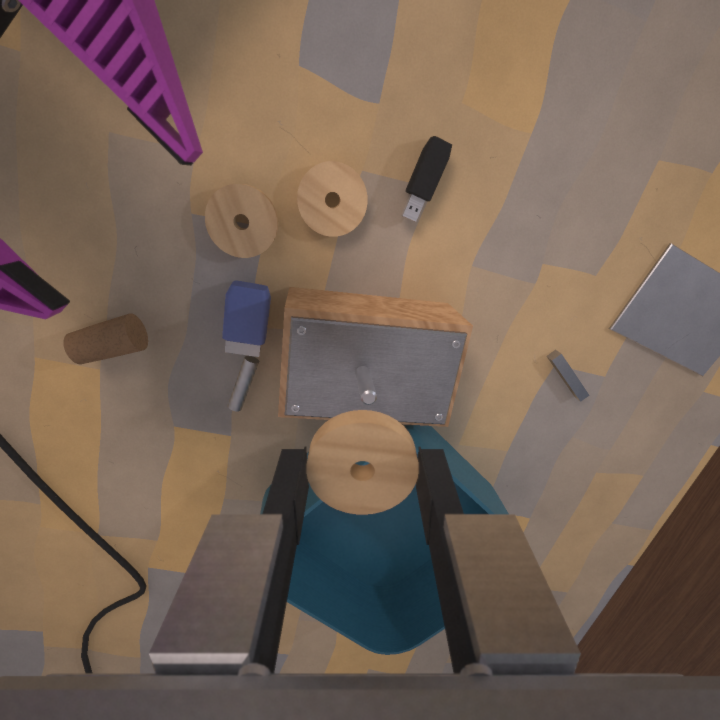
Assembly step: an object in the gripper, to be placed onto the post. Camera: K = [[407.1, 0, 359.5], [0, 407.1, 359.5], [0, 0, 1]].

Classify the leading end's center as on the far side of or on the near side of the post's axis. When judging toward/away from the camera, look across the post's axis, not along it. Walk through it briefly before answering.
Leading end at (362, 455), post at (369, 398)
Gap along the axis ≈ 44.9 mm
Pushed straight on, it lands at (351, 394)
Its miss has a component of 8.0 px to the near side
Scale that way ≈ 1.96 px/mm
Offset = 8.0 / 1.96 = 4.1 mm
So: Near side
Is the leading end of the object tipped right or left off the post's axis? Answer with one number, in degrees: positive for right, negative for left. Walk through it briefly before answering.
Leading end at (362, 455)
10 mm back along its center line: (362, 474)
If it were straight, that would be at (365, 474)
The difference has a component of 3.0 px left
At about 3.11 px/mm, that's 3.0 / 3.11 = 1.0 mm
Its back end leans asin(1.0 / 10) = 6° that way, so its leading end points right
So: 6
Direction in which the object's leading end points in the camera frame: [0.00, -0.39, 0.92]
